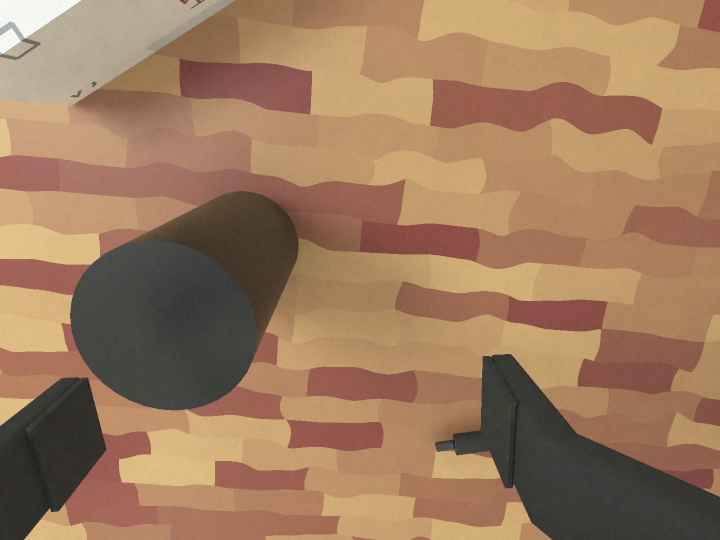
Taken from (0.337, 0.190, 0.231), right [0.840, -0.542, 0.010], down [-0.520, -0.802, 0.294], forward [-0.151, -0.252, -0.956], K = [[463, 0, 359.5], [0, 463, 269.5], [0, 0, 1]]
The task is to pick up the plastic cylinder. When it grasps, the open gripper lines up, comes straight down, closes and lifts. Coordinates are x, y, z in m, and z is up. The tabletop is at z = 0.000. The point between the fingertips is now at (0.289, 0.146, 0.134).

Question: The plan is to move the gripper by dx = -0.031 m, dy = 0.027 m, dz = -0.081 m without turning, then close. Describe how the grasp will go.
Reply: It's held firmly, and lifts cleanly.

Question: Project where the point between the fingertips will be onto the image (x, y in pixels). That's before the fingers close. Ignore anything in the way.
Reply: (214, 276)

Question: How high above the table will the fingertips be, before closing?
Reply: 0.053 m
